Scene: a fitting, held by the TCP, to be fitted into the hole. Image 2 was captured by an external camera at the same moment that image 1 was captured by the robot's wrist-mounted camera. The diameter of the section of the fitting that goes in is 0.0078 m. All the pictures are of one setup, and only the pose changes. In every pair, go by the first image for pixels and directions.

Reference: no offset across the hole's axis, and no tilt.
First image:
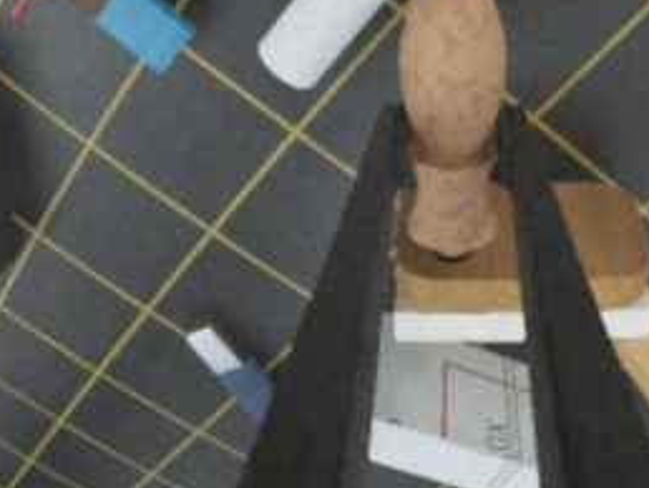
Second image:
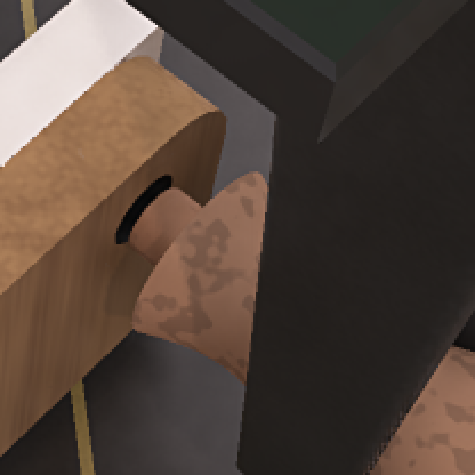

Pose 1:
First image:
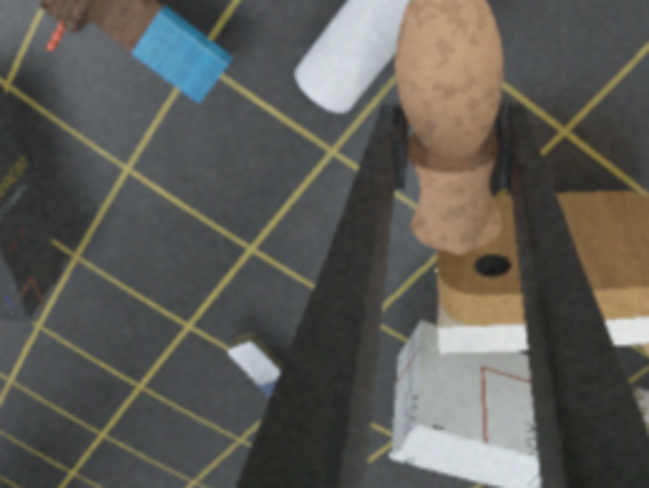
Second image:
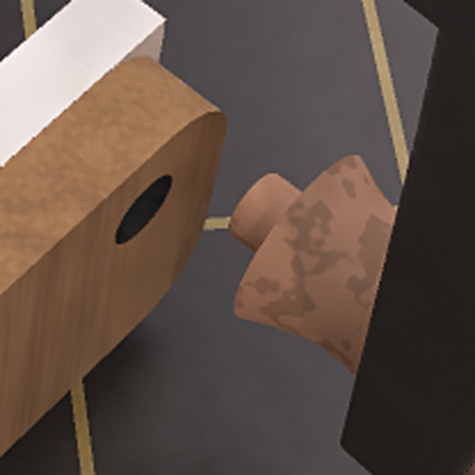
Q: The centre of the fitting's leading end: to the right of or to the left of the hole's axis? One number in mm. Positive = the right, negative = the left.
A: -7.9
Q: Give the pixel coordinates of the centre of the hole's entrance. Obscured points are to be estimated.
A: (492,265)
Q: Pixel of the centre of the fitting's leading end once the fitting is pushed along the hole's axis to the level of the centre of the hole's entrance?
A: (458,268)

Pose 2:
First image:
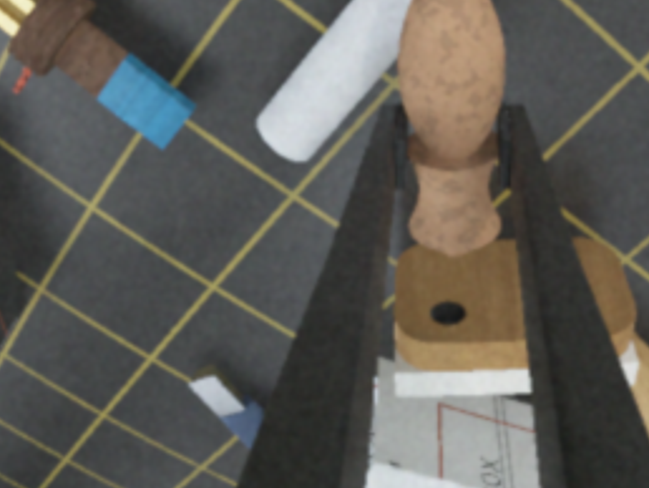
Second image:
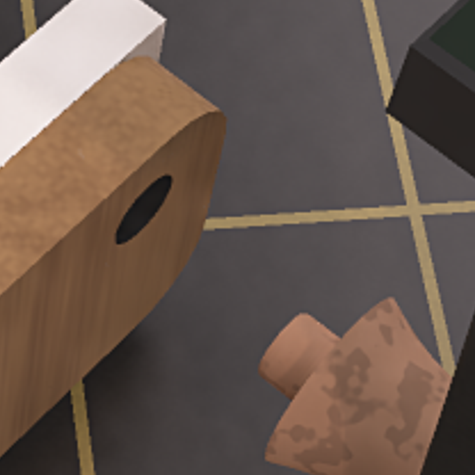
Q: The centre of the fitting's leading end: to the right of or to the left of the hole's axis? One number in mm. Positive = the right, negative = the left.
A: 1.7
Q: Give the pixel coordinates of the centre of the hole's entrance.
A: (448,313)
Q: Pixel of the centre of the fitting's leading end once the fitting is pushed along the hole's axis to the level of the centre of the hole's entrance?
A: (455,310)

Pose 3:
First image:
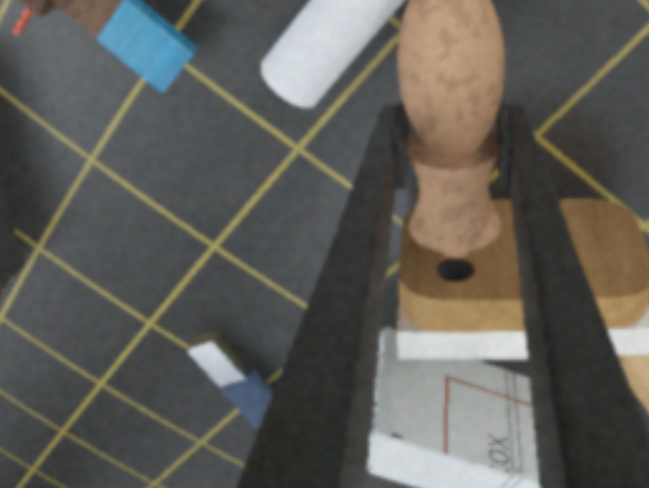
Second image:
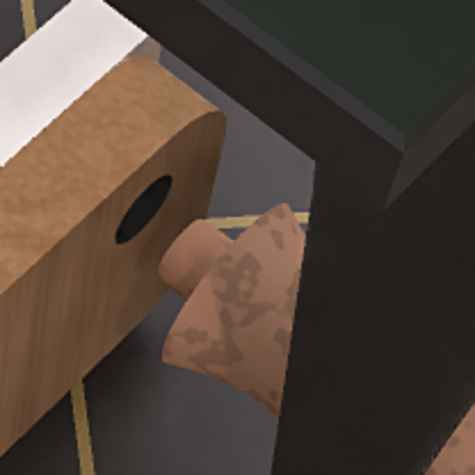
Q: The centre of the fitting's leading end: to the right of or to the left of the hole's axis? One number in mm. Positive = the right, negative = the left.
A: 0.0
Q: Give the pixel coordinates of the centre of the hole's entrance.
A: (455,269)
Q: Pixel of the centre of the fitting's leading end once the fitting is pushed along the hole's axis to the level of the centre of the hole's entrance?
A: (455,265)

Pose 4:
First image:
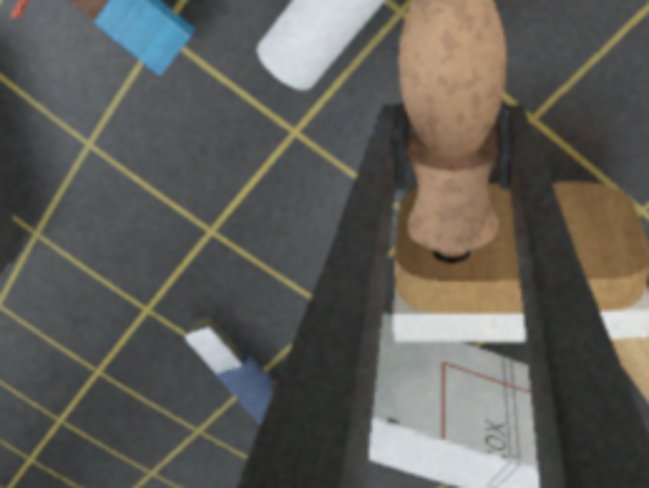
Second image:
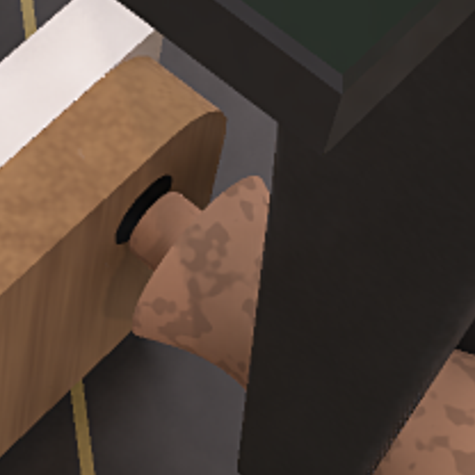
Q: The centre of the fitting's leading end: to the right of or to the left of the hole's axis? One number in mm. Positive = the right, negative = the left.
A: 0.3
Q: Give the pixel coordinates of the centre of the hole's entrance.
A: (451,251)
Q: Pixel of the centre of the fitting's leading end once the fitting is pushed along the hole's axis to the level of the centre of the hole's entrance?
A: (452,251)
